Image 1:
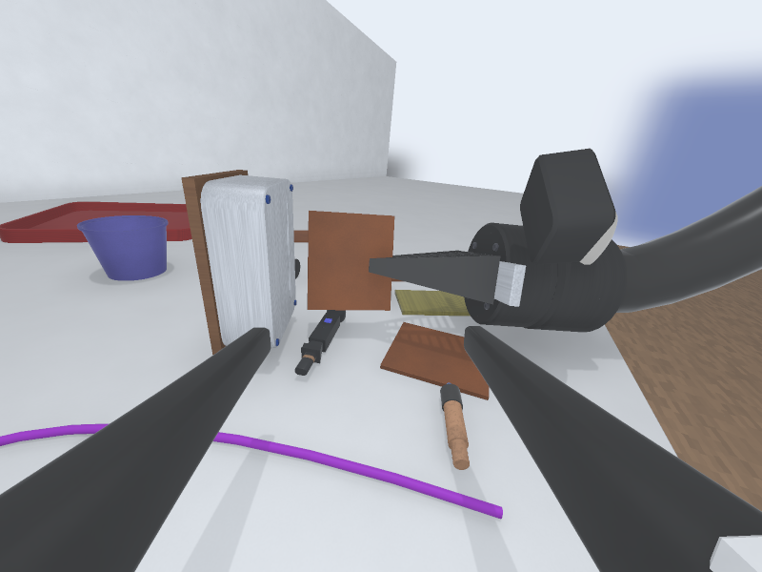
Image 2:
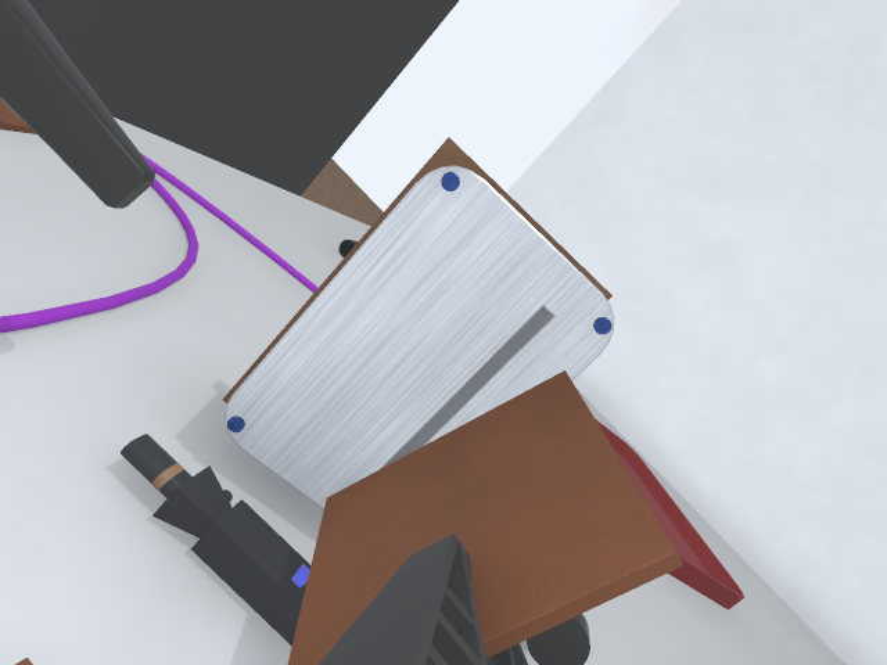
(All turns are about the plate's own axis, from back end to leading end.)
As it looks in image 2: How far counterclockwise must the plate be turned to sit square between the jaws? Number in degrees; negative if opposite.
3
